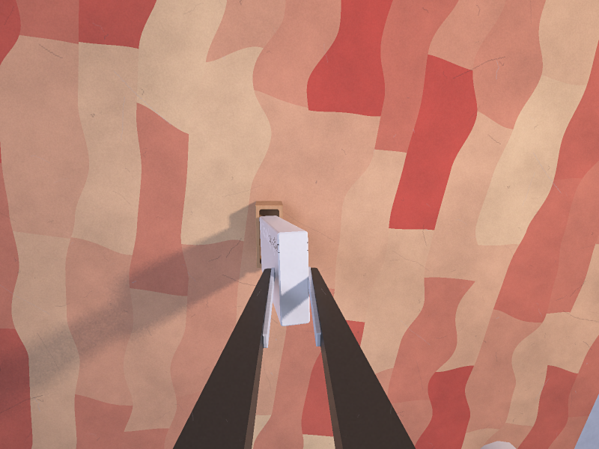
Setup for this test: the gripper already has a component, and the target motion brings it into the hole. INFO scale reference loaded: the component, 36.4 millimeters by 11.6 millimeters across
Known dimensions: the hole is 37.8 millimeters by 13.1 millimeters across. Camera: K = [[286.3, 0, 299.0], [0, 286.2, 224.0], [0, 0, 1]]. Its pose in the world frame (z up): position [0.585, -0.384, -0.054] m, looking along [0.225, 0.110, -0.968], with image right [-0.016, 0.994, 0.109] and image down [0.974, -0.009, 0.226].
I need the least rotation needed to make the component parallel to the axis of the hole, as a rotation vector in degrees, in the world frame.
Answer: [6, 7, 0]

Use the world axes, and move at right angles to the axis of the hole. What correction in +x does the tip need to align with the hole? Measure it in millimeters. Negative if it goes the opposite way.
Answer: -3.4

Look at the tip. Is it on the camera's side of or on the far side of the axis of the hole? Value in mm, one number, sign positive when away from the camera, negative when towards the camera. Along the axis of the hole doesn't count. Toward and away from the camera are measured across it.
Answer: 3.4

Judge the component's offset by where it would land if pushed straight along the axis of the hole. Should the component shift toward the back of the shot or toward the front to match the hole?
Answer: Toward the front

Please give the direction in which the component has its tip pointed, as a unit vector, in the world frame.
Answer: [0.12, -0.11, -0.99]

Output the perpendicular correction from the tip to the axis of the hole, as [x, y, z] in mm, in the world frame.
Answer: [-3.4, 0.0, 0.0]

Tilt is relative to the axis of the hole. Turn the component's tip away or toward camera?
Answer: toward

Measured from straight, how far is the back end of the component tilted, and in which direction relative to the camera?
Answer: 7°, toward the camera

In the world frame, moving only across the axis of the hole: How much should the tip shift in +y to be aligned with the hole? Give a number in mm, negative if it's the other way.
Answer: 0.0

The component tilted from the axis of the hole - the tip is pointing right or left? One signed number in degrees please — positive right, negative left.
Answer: -6
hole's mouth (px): (269, 237)
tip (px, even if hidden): (269, 243)
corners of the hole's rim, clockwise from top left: (259, 209), (279, 209), (279, 264), (259, 264)
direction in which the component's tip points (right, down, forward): [-0.22, -0.10, 0.97]
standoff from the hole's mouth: 2.8 mm
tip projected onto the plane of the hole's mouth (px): (269, 242)
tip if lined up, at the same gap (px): (269, 238)
